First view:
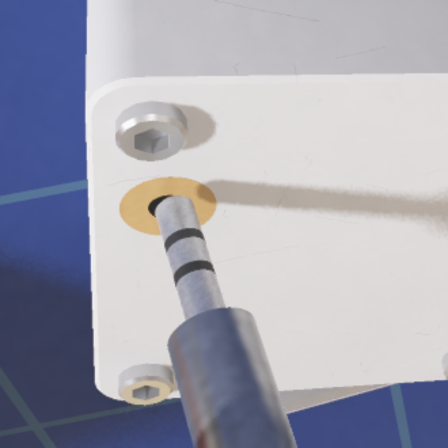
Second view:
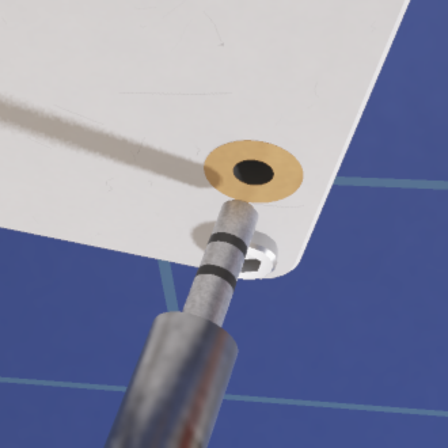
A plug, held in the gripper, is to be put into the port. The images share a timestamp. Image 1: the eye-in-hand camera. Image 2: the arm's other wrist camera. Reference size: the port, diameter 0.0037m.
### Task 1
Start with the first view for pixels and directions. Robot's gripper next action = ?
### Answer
Tilt the plug's tail end 11 degrees left, pivoting on its leading end. Move the plug 3.0 mm farther from the camera. Then slide it straight in.
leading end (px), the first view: (173, 204)
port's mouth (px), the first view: (168, 206)
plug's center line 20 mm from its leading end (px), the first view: (230, 398)
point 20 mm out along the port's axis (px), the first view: (176, 405)
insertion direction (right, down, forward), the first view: [-0.15, -0.71, 0.69]
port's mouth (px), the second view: (253, 172)
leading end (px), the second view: (241, 208)
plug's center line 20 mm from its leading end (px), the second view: (171, 402)
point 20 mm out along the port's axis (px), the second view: (231, 373)
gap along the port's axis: 2.0 mm
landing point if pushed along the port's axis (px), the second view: (243, 190)
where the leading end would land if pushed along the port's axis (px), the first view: (172, 186)
